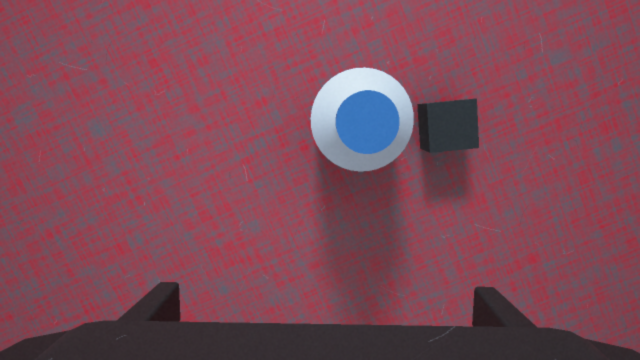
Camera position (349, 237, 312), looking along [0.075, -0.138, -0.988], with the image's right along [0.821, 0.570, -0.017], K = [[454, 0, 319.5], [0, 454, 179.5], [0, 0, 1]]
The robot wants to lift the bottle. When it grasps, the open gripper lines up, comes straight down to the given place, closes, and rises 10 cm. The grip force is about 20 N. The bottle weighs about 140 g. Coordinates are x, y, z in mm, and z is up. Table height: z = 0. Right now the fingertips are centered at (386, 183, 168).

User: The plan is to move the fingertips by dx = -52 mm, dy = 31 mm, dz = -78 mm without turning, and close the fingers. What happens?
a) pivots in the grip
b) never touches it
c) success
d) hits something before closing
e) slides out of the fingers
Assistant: d
